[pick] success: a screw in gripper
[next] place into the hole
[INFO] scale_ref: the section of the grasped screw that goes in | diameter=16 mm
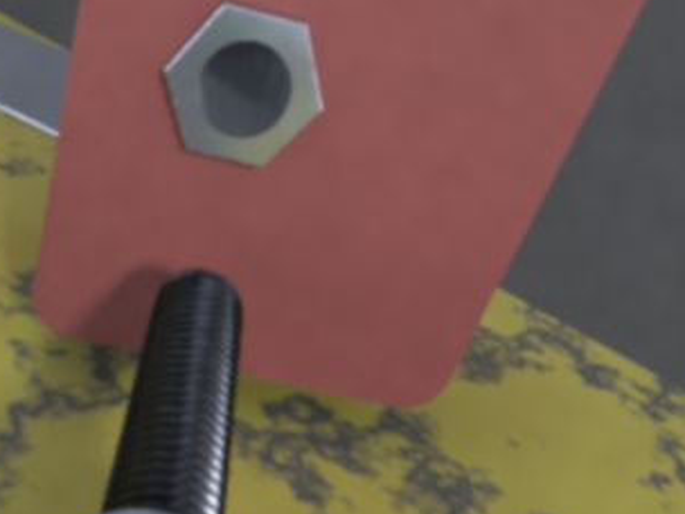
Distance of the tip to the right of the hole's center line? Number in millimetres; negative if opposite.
-10
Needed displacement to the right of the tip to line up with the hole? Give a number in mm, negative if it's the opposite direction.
10
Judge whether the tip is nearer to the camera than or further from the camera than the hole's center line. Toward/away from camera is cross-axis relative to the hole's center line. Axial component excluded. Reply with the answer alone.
further
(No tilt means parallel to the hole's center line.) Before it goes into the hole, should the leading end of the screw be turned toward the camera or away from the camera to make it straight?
toward
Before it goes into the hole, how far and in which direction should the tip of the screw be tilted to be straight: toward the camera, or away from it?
2° toward the camera
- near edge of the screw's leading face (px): (195, 269)
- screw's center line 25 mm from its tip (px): (185, 385)
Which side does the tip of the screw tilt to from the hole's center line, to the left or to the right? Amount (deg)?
right, 5°
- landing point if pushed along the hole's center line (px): (197, 243)
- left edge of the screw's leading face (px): (157, 310)
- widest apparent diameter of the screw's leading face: 84 px
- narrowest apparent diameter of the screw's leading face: 75 px
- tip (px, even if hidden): (198, 308)
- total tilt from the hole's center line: 5°
